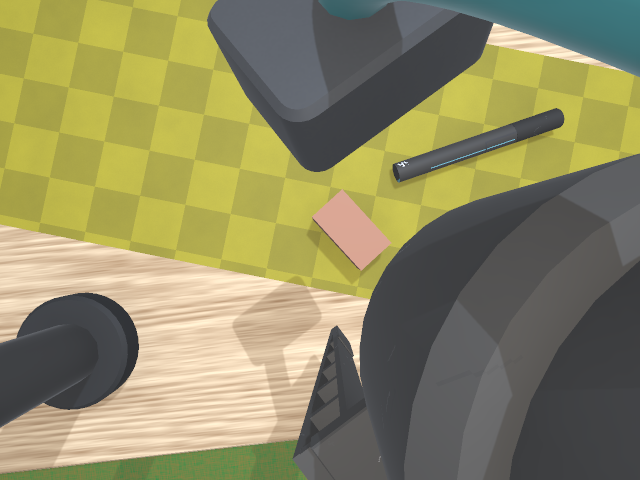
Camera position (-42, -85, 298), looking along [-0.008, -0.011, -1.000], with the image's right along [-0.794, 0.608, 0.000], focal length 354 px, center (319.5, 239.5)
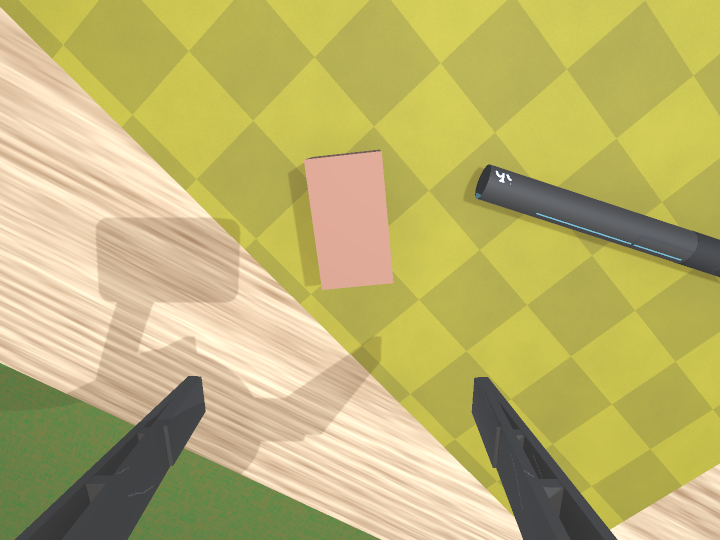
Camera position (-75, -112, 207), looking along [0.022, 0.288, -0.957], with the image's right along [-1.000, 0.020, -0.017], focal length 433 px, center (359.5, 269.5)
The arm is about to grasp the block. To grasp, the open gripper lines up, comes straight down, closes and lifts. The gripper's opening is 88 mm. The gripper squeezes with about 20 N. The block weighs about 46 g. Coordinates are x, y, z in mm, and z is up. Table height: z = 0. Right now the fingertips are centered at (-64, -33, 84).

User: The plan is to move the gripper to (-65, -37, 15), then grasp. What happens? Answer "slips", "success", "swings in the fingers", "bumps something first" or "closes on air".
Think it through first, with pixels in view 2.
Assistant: Open fingertips: (256, 305) and (440, 305)
Their height above the table: 15 mm
Way in: clear.
Between the pads: nothing. They close 6 mm to the side of it.
Answer: closes on air

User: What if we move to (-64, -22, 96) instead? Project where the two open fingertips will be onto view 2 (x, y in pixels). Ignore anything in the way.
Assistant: (193, 447) and (480, 449)

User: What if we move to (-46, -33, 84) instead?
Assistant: (149, 394) and (417, 395)

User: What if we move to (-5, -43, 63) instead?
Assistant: (60, 340) and (298, 340)

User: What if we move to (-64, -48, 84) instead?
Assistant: (197, 350) and (475, 351)
